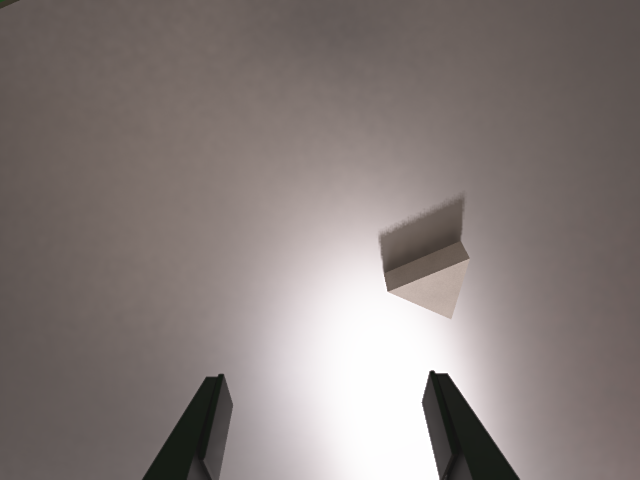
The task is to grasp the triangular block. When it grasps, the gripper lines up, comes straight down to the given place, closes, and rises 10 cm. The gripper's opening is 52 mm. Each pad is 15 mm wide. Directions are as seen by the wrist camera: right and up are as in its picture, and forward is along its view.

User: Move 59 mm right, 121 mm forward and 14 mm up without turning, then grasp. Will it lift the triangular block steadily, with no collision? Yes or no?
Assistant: Yes

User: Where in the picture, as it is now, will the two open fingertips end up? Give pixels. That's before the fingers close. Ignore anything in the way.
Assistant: [378, 283] and [467, 281]
